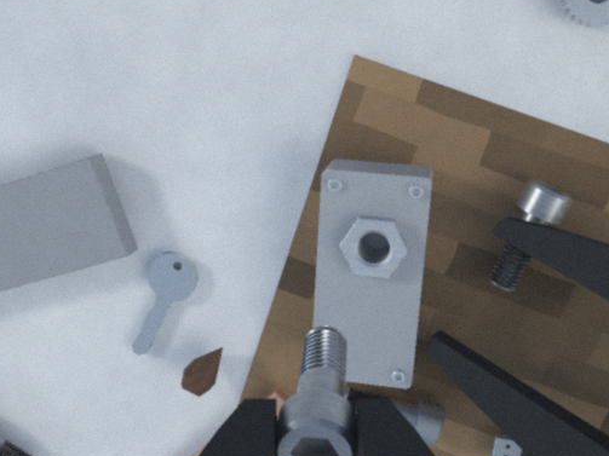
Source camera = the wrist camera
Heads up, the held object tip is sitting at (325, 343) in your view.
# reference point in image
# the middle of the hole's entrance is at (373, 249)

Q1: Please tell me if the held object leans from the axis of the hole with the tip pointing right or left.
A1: left
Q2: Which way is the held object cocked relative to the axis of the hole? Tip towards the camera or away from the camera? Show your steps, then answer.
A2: If it were straight, the held object would be seen about 25° from end-on
It's seen about 34° from end-on
Its rear end leans 34 - 25 = 9° away from the camera, so its tip points towards the camera
Final answer: towards
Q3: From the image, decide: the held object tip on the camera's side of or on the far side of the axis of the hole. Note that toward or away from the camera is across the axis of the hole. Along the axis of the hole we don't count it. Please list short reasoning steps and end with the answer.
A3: Tip at (325, 343), hole at (373, 249)
Gap along the axis ≈ 89.7 mm
Pushed straight in, it lands at (361, 250)
Its miss has a component of 6.0 px away from the camera
Scale that way ≈ 2.49 px/mm
Offset = 6.0 / 2.49 = 2.4 mm
Final answer: far side
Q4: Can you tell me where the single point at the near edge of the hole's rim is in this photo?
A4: (378, 234)
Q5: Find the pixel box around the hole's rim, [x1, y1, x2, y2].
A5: [357, 233, 389, 264]
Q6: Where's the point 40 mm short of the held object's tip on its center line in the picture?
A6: (315, 444)
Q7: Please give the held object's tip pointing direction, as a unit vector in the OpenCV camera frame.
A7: [0.07, -0.46, 0.89]
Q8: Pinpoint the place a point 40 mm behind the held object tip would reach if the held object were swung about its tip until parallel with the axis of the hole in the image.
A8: (298, 415)
